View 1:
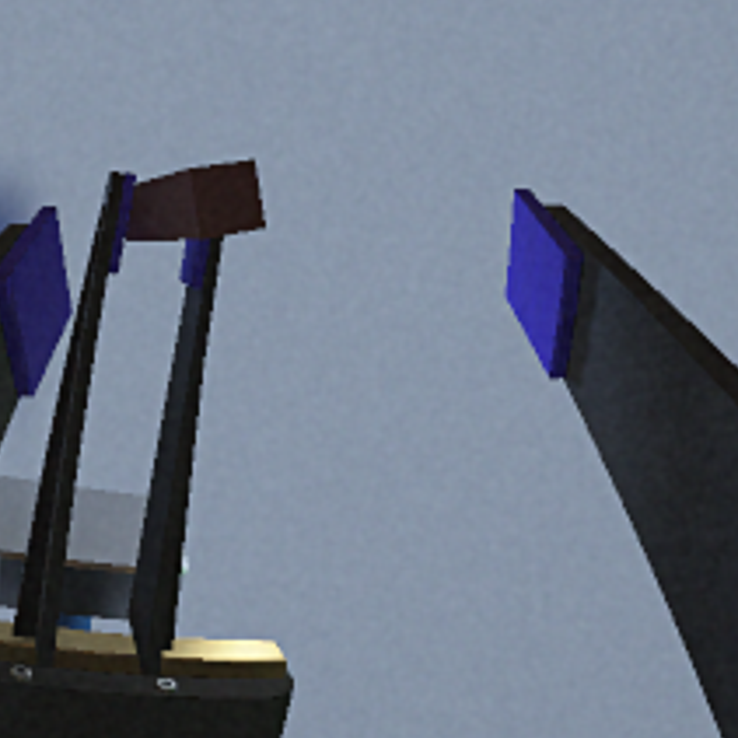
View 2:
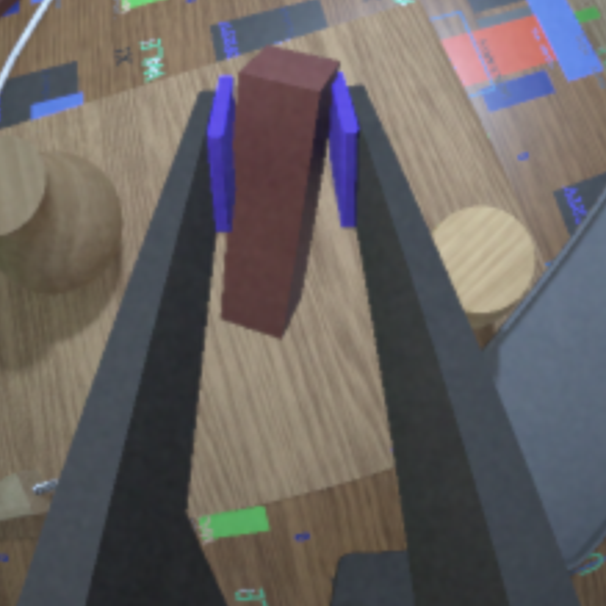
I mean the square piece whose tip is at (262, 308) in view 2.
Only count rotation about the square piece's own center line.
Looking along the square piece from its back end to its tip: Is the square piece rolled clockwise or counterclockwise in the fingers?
clockwise
